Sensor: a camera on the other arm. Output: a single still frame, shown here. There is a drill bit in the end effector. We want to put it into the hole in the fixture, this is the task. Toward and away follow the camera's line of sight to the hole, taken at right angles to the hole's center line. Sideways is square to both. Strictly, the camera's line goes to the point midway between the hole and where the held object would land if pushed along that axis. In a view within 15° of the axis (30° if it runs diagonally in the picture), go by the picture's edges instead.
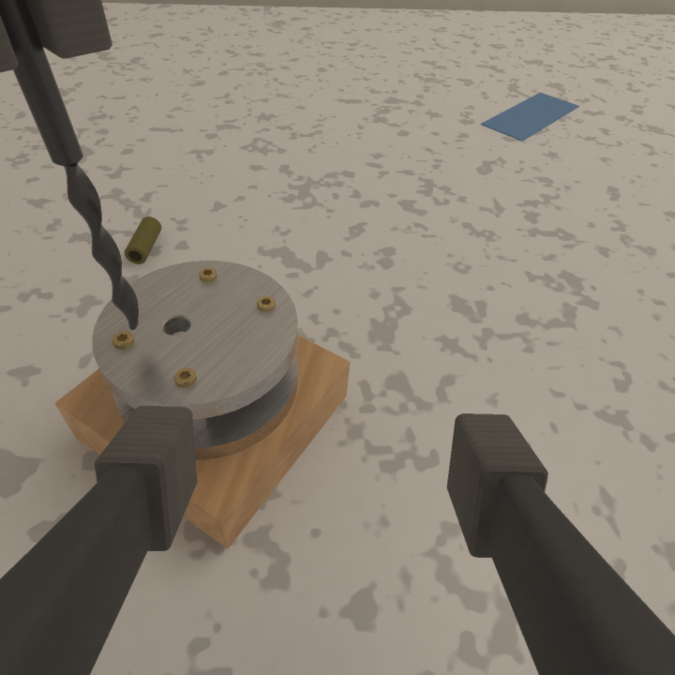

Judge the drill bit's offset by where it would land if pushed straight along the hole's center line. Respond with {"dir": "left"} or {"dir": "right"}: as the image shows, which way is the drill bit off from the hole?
{"dir": "left"}
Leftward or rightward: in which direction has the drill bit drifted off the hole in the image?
Leftward
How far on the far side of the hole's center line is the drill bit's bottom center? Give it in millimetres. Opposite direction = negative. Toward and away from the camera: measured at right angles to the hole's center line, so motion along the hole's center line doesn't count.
-3
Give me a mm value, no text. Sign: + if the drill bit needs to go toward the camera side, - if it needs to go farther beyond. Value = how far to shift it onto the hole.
-3
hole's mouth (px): [176, 325]
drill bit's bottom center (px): [133, 322]
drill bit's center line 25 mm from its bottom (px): [100, 240]
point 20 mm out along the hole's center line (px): [161, 267]
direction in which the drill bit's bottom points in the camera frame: [-0.02, 0.68, 0.74]
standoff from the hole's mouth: 8 mm
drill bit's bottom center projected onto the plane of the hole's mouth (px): [141, 343]
